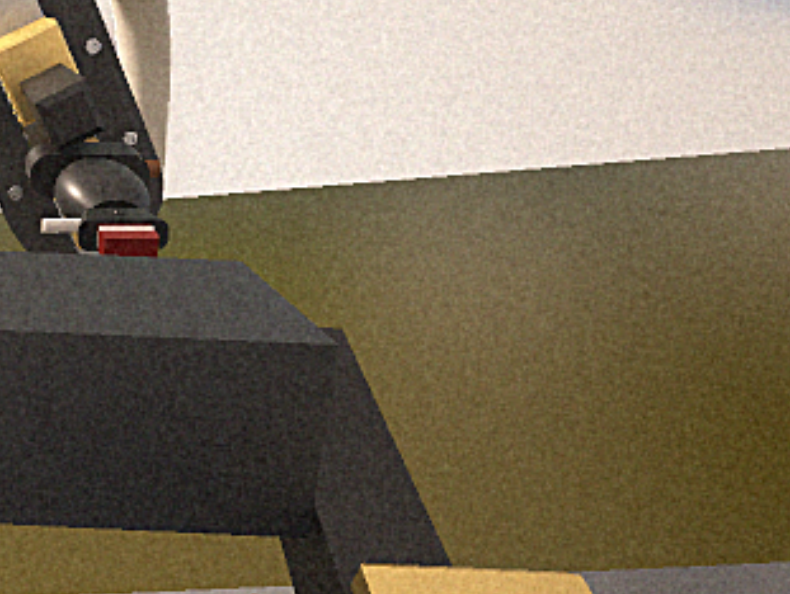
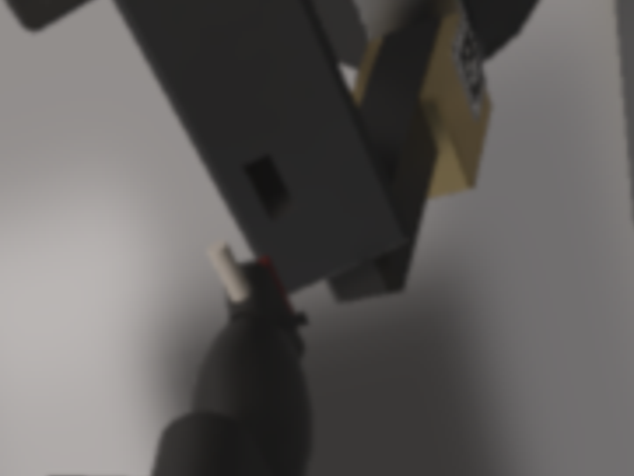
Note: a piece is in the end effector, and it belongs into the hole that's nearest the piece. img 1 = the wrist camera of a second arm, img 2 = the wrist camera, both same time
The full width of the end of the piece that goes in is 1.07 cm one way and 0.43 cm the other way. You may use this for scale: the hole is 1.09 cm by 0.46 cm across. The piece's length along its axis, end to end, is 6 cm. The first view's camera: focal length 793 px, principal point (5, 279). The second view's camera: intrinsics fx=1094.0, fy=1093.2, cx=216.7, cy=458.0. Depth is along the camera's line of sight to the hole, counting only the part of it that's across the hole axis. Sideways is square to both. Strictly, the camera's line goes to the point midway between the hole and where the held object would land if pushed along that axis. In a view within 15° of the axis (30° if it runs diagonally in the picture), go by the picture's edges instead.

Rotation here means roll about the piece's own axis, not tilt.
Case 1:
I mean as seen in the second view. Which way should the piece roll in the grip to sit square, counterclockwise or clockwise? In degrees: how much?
clockwise, 26°

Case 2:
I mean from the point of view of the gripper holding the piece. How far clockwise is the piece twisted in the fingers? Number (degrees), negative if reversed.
-26
